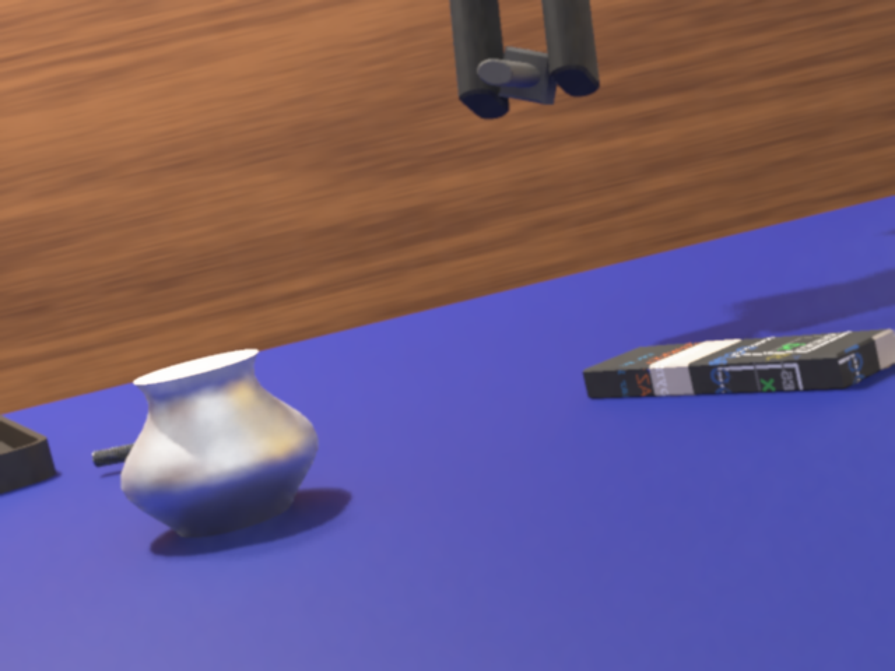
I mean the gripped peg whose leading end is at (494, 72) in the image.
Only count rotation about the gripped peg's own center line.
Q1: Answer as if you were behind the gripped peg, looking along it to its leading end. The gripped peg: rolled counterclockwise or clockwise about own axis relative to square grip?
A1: counterclockwise

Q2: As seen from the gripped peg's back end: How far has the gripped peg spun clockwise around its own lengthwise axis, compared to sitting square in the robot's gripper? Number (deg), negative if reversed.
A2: -24

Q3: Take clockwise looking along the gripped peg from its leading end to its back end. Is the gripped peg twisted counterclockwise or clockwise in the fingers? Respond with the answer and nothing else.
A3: clockwise

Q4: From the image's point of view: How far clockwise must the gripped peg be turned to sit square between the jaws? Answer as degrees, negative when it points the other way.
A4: -24
